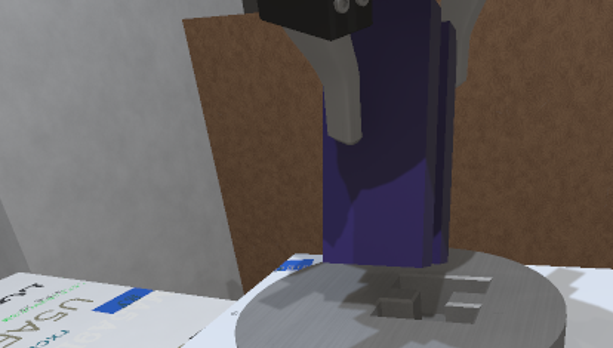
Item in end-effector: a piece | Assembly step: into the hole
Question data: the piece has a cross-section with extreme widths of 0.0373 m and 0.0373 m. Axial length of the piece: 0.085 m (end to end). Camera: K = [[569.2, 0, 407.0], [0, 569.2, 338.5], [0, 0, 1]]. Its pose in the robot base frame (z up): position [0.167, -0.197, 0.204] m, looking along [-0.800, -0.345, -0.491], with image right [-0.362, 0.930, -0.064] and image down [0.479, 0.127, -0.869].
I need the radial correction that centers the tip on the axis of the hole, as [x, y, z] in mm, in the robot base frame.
[-0.4, 16.8, 0.0]

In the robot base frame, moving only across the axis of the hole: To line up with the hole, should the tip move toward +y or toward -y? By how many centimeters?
1.7 cm +y

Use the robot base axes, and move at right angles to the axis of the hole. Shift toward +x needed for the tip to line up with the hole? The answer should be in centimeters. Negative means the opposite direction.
0.0

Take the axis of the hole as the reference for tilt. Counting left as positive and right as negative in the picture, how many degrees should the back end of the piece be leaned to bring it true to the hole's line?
6°

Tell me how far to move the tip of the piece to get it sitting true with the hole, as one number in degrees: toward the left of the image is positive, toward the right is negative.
-6°

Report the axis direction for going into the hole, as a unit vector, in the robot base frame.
[0.00, 0.00, -1.00]

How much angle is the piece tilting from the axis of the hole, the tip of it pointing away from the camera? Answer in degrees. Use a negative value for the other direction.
-18

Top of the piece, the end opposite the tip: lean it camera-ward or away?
Camera-ward

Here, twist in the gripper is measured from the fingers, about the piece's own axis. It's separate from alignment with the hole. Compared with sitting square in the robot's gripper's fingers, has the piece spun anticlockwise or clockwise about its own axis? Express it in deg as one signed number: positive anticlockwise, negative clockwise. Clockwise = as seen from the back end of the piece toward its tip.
25

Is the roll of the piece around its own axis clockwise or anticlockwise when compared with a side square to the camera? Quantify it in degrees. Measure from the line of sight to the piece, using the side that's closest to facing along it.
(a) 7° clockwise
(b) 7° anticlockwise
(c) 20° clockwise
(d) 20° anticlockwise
c

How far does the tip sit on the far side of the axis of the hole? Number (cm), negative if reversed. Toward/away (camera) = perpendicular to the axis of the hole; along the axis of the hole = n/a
0.6

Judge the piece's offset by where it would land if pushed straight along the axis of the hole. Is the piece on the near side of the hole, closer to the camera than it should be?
No
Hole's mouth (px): (432,295)
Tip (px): (388,262)
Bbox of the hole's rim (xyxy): [372, 273, 488, 322]
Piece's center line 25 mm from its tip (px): (390,195)
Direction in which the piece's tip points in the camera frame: [-0.03, 0.98, 0.19]
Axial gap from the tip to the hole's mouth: 1.2 cm
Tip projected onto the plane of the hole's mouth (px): (391,291)
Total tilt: 19°
